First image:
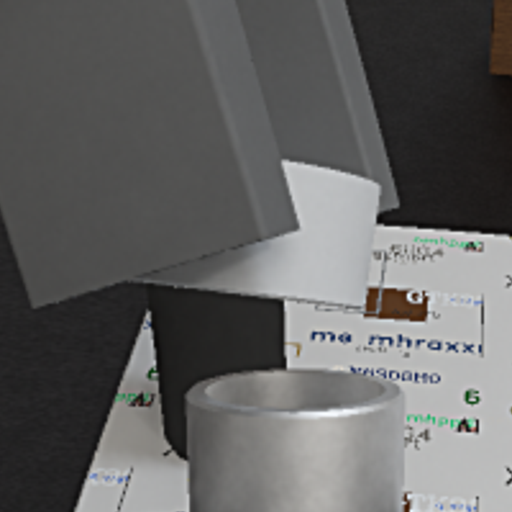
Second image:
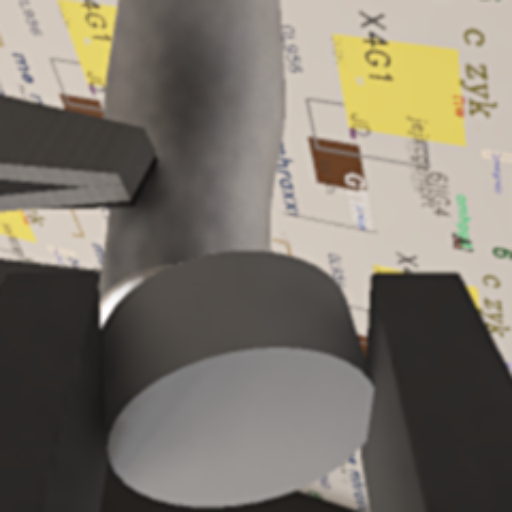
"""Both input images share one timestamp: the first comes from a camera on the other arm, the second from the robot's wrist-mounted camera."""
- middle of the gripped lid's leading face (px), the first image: (229, 292)
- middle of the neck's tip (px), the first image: (295, 388)
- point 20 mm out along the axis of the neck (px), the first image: (293, 170)
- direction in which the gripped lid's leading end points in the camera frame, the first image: [-0.13, 0.97, 0.21]
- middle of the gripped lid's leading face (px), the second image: (224, 335)
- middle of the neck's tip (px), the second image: (184, 332)
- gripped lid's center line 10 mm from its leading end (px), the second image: (241, 416)
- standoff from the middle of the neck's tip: 8.1 mm
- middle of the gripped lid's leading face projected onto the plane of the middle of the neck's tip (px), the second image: (225, 280)
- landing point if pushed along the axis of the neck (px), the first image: (231, 374)
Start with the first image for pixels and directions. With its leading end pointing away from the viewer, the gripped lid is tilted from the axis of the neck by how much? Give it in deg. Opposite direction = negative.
-8
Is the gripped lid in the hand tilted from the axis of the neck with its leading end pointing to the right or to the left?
left
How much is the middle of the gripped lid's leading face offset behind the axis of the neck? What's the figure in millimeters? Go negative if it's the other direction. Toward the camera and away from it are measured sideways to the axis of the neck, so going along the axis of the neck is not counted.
7.1
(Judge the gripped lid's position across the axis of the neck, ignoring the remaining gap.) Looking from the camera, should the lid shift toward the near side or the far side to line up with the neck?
Near side
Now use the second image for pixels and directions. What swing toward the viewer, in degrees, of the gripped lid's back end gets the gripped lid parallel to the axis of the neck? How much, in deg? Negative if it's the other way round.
5
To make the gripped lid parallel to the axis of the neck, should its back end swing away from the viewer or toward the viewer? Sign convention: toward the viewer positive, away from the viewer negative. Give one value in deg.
5
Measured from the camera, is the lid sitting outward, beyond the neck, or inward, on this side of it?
Inward
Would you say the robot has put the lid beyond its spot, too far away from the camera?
No
